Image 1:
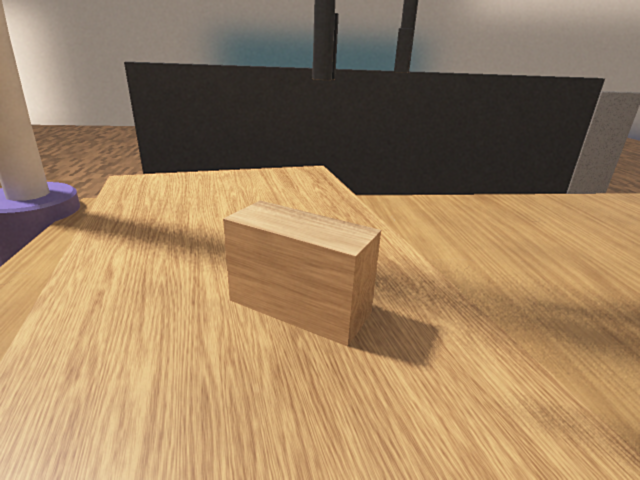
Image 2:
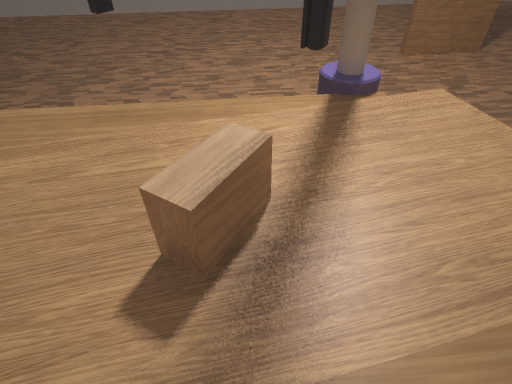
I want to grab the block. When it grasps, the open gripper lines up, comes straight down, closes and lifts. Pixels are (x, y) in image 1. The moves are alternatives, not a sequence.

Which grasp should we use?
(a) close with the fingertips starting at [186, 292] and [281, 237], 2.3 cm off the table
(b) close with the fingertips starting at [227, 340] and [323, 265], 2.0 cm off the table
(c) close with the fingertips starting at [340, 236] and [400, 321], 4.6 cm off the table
(b)

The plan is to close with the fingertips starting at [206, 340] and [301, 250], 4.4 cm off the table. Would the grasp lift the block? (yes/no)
no

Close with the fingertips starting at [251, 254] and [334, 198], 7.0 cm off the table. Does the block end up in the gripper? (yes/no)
no

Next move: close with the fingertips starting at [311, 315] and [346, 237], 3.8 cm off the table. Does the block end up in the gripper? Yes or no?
Yes

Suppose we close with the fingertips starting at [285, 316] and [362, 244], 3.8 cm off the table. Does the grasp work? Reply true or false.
true

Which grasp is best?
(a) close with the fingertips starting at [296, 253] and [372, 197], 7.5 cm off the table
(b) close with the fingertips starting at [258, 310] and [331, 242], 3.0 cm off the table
(b)

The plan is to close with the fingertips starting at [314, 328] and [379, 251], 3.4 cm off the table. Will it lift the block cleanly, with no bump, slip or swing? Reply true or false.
true
